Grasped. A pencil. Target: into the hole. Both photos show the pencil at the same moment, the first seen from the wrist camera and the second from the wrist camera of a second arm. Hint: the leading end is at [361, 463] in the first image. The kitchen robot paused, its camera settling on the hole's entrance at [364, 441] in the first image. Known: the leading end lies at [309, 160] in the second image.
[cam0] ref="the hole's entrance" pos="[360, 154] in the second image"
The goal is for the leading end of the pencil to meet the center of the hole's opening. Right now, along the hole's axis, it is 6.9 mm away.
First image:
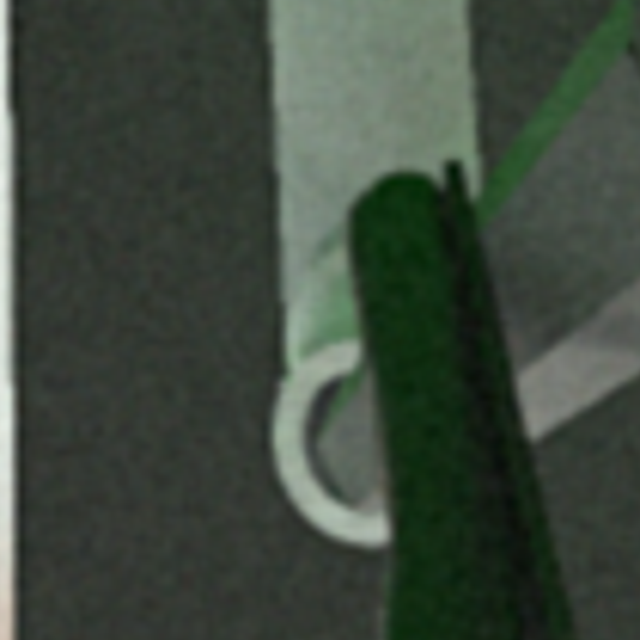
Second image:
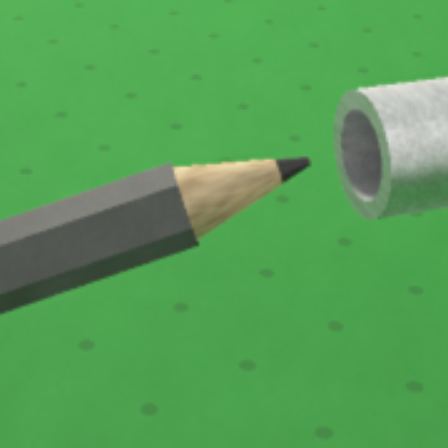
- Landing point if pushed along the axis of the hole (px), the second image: [361, 153]
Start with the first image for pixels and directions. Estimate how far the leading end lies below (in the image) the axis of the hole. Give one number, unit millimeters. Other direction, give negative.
+0.2
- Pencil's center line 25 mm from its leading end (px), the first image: [395, 430]
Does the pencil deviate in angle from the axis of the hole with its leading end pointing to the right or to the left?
Left
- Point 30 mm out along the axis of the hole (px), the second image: [125, 189]
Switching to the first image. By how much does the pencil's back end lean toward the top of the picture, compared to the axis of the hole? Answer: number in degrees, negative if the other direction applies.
+18
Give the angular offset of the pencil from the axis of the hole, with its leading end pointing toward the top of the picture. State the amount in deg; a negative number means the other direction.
-18
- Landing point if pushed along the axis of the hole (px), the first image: [364, 443]
